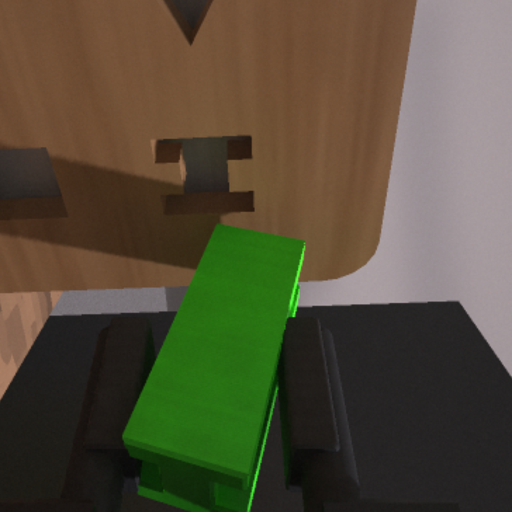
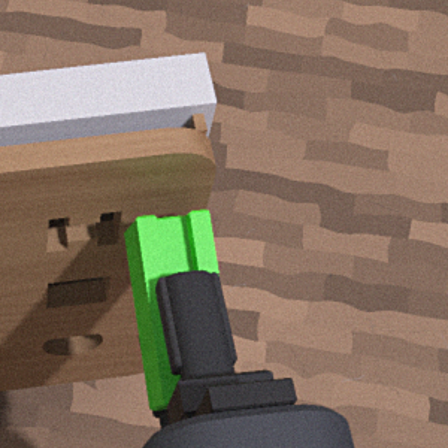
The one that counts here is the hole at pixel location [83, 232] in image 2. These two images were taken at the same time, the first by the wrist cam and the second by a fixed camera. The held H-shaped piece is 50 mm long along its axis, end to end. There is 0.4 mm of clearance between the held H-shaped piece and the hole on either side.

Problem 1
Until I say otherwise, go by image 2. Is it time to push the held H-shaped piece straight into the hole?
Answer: No. Tilt the held H-shaped piece's tail end 2 degrees to the right and 16 degrees nearer to the camera, pivoting on its tip. Twist it 3 degrees anticlockwise, as seen from its tail end. Move the held H-shaped piece 22.8 mm to the left and 7.6 mm further from the camera. Then guide it straight in.
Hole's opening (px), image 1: (205, 177)
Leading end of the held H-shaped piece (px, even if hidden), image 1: (259, 260)
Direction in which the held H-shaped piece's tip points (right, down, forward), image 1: [0.27, -0.59, 0.76]
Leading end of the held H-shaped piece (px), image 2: (165, 220)
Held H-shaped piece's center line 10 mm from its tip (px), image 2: (170, 255)
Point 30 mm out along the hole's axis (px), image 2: (100, 329)
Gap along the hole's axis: 4.7 mm
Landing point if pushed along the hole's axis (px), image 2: (162, 205)
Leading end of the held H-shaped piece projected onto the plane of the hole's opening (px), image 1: (258, 246)
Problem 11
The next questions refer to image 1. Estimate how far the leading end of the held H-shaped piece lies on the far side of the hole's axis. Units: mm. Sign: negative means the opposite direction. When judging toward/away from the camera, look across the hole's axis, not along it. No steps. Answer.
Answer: 20.8
